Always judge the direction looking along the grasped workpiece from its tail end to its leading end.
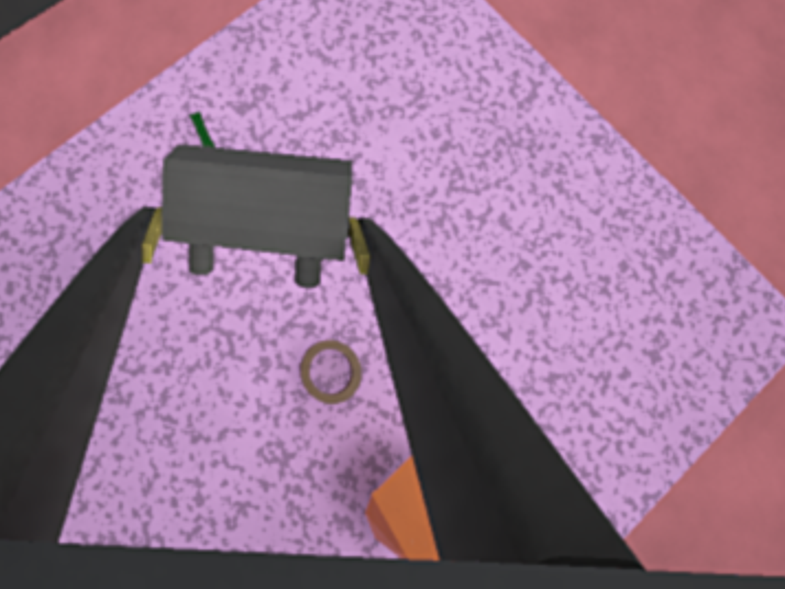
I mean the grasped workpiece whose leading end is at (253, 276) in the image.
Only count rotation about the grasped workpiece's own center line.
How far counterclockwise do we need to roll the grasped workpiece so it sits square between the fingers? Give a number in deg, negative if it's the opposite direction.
8
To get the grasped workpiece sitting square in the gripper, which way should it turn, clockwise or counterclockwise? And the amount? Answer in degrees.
8° counterclockwise
